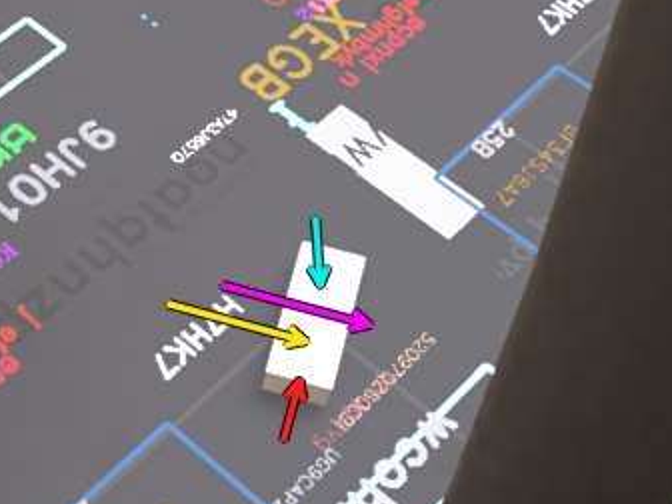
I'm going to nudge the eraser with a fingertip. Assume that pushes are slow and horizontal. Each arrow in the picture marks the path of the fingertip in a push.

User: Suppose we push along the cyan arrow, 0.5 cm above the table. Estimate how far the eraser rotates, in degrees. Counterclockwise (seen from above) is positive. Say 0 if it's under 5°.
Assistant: 0
